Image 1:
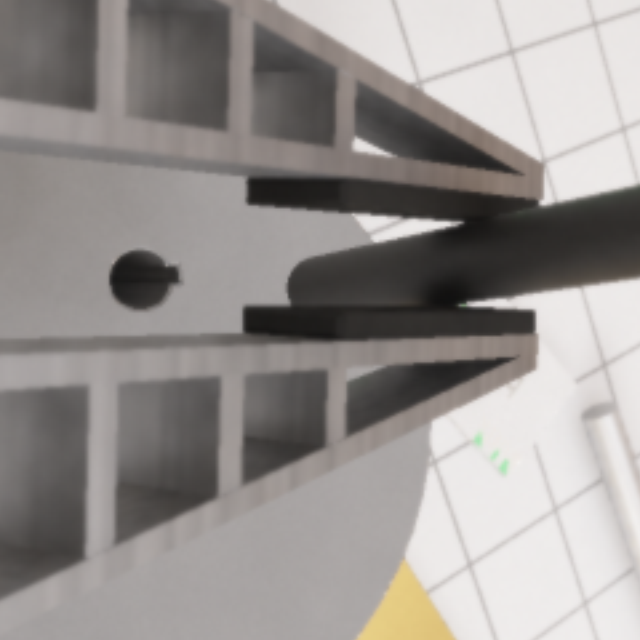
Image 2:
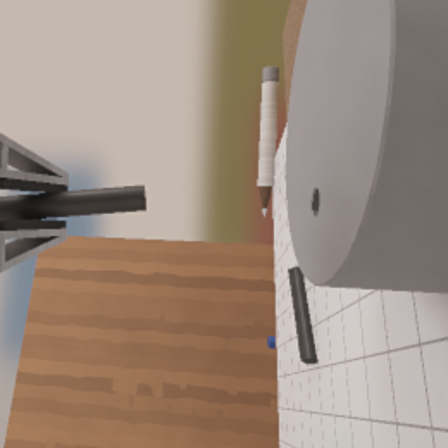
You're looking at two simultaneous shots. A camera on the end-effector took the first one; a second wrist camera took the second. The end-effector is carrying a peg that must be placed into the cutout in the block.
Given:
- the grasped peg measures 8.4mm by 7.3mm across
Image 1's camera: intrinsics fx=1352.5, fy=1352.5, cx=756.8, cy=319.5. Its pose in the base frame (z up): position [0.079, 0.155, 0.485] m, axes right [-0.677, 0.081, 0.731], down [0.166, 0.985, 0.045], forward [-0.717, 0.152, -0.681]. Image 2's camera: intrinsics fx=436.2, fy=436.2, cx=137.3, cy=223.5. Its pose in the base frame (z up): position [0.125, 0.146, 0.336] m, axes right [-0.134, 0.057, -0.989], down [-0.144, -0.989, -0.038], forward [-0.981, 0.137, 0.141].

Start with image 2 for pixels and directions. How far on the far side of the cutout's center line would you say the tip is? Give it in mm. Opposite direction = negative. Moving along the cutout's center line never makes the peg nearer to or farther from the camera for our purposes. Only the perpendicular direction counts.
0.0
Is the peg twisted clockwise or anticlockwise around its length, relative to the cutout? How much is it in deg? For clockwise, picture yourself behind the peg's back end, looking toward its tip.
10 deg clockwise
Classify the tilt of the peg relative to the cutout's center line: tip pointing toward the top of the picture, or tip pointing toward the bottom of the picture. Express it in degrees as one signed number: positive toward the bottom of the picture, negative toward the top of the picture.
-6
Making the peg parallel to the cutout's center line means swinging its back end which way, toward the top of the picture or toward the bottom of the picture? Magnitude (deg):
6 deg up
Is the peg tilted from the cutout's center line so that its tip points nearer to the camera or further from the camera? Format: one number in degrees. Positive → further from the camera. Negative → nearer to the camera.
4
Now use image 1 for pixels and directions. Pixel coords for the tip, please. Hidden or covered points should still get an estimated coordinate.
(319, 289)
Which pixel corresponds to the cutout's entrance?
(141, 279)
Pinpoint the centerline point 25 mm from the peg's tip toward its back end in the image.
(438, 268)
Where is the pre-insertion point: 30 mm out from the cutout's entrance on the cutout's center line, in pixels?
(251, 285)
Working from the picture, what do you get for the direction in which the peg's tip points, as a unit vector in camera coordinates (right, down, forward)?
[-0.68, 0.06, 0.73]
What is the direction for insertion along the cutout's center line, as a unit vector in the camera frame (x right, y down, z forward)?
[-0.73, -0.05, 0.68]
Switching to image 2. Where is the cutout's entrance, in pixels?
(315, 202)
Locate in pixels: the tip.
(145, 197)
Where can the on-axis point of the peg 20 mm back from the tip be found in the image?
(74, 203)
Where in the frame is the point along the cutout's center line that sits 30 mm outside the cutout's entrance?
(200, 199)
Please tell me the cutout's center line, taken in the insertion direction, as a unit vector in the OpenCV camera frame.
[0.99, 0.04, -0.14]
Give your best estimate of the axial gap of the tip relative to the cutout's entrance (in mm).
45.4
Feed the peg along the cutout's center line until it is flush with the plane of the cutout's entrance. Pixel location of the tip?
(315, 202)
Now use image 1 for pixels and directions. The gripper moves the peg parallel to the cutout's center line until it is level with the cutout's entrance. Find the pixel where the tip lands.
(141, 279)
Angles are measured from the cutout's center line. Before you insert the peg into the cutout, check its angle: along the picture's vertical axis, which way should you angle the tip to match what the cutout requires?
Up
